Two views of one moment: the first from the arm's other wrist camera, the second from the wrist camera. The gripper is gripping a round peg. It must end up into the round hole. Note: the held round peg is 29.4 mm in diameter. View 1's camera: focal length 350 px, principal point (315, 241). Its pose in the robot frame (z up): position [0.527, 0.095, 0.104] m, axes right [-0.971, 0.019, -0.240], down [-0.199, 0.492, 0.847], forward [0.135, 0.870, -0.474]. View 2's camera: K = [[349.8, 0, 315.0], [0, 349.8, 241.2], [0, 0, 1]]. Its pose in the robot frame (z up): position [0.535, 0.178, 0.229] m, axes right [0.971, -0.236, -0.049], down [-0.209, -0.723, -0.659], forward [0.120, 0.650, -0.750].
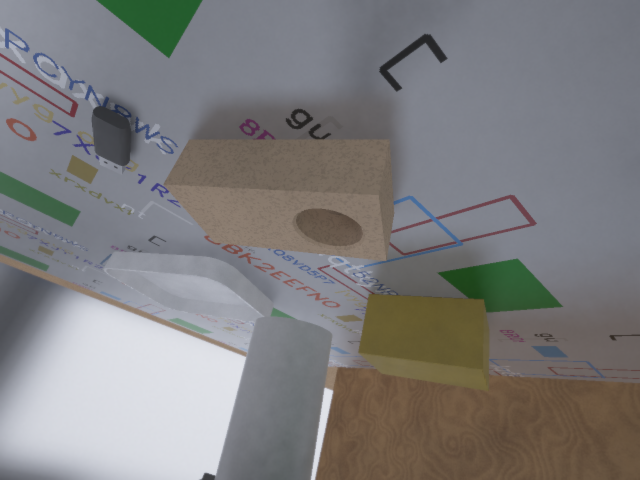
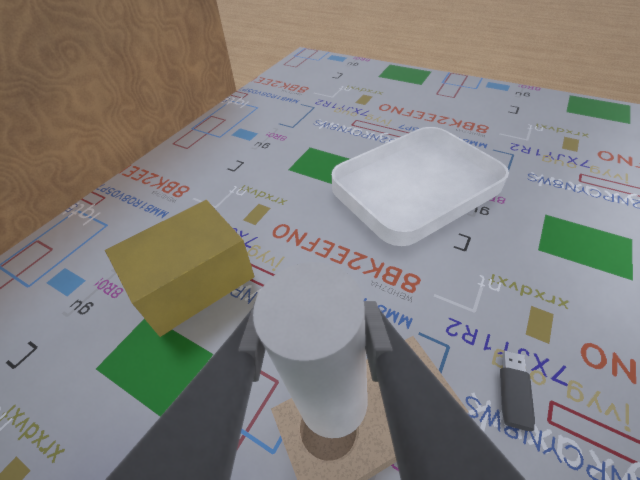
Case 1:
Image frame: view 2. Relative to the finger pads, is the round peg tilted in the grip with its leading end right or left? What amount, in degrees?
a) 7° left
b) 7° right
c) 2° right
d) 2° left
b

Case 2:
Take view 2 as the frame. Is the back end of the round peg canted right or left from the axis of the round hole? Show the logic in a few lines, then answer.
Leading end at (332, 399)
50 mm back along its center line: (319, 350)
If it were straight, that would be at (331, 350)
The difference has a component of 11.3 px left
At about 3.11 px/mm, that's 11.3 / 3.11 = 3.6 mm
Its back end leans asin(3.6 / 50) = 4° that way, so its leading end points right
Answer: Left

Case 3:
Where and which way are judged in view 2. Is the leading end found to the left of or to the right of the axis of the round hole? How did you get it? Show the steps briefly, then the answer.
Leading end at (332, 399), round hole at (328, 427)
Gap along the axis ≈ 45.6 mm
Pushed straight in, it lands at (333, 427)
Its miss has a component of 5.8 px right
Scale that way ≈ 1.9 px/mm
Offset = 5.8 / 1.9 = 3.1 mm
Answer: Right
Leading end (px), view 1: (293, 329)
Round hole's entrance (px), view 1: (328, 230)
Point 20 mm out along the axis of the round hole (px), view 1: (317, 271)
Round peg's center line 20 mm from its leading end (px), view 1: (282, 385)
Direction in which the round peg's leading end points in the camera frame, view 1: [0.17, -0.87, 0.47]
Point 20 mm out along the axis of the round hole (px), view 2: (327, 416)
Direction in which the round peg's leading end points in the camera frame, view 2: [0.12, 0.66, 0.75]
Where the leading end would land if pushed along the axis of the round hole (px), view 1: (321, 228)

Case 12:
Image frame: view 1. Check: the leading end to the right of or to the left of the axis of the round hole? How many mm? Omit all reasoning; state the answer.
3.0 mm left

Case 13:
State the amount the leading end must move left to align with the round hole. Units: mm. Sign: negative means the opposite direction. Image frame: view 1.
-3.0
